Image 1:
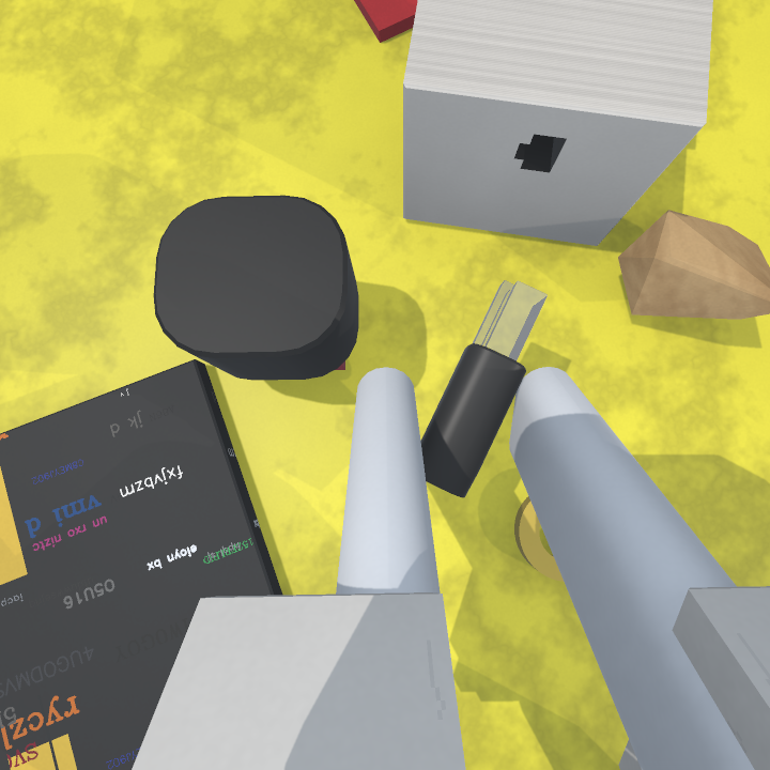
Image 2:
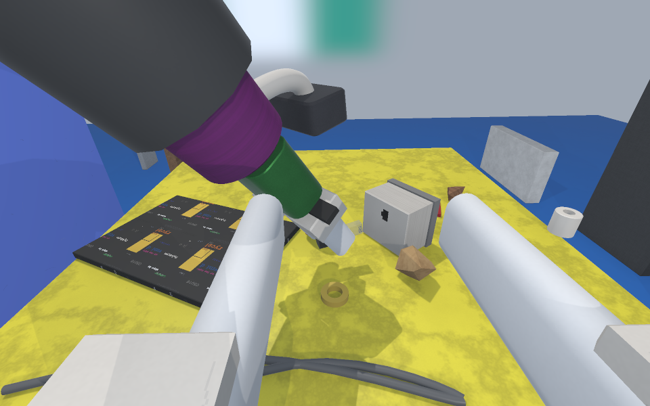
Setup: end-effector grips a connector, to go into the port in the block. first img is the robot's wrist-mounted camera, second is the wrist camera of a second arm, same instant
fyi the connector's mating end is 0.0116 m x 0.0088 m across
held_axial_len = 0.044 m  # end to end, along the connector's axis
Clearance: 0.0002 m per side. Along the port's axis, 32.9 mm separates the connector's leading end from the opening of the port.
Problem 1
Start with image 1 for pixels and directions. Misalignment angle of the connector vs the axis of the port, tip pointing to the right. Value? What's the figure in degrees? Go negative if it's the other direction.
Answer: 18
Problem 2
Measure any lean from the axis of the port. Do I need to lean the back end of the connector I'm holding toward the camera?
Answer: Yes.
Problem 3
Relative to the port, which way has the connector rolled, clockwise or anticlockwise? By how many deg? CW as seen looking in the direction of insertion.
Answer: 2° clockwise
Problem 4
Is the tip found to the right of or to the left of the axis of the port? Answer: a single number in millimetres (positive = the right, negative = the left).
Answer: 0.0
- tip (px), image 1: (525, 293)
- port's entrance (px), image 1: (542, 154)
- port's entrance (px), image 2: (385, 215)
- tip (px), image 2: (360, 226)
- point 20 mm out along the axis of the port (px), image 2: (370, 222)
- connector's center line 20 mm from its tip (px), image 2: (341, 232)
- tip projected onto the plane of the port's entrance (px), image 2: (385, 215)
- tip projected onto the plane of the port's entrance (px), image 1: (542, 154)
